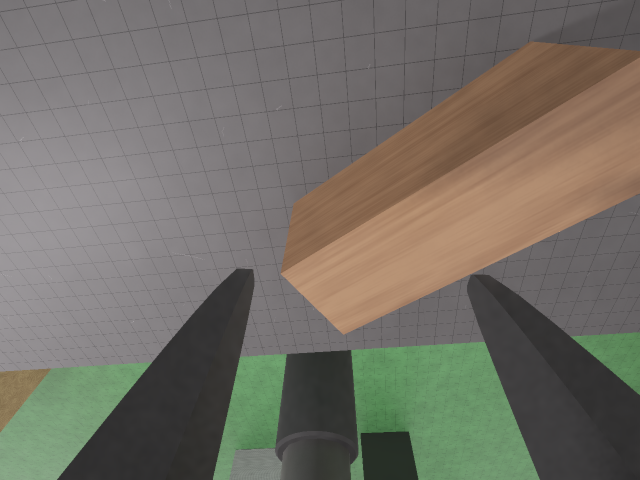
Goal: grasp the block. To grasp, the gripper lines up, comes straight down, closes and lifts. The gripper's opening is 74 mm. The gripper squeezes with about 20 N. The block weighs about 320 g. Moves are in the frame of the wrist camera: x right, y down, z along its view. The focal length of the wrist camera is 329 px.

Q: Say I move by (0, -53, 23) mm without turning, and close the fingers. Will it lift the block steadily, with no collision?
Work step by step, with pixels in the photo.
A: Open fingertips: (266, 143) and (444, 147)
Their height above the table: 51 mm
Way in: a finger hits the block at (471, 157).
Answer: No

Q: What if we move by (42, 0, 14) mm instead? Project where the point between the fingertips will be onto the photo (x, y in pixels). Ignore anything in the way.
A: (465, 273)

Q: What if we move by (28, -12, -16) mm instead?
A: (463, 244)
